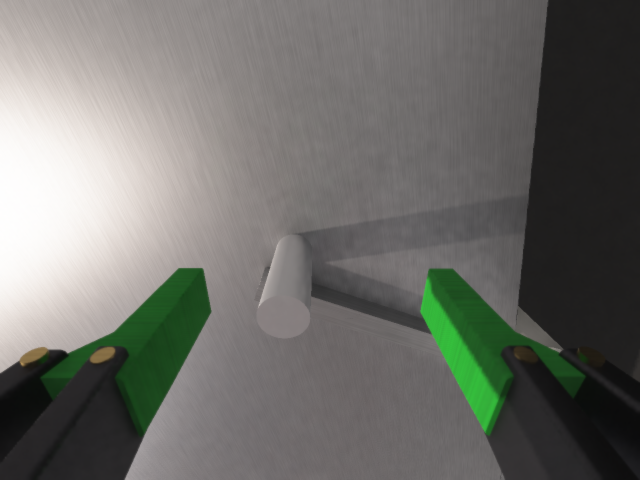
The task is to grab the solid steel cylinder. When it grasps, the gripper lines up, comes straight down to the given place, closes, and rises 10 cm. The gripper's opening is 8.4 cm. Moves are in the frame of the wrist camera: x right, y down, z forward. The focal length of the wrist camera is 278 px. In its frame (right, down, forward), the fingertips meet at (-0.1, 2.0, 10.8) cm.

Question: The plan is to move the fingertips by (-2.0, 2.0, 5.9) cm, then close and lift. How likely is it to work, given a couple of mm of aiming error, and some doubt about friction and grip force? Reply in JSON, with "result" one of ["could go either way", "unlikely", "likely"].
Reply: {"result": "likely"}

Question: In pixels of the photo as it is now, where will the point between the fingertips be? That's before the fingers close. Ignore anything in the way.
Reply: (284, 307)

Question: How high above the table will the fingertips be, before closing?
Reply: 8.2 cm
